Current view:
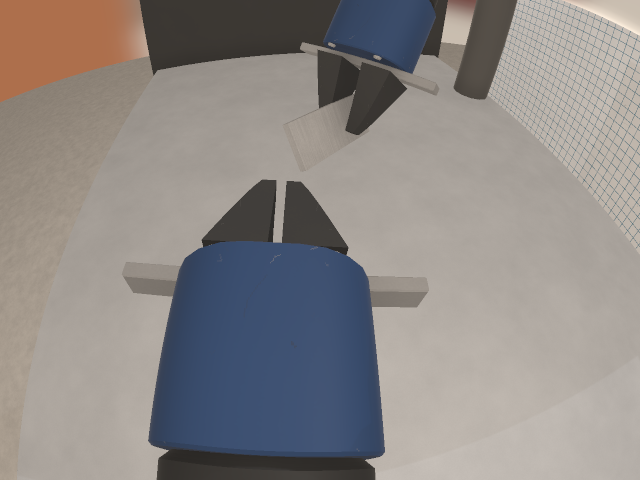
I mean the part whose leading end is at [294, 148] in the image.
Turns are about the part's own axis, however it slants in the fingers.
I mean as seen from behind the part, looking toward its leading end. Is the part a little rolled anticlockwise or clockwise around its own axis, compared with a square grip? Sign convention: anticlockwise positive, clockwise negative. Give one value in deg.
-31
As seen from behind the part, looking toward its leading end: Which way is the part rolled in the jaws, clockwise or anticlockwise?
Clockwise
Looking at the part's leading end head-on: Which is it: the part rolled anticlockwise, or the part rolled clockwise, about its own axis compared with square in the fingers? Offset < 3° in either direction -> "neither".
Anticlockwise
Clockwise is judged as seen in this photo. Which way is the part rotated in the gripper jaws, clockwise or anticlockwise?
Anticlockwise
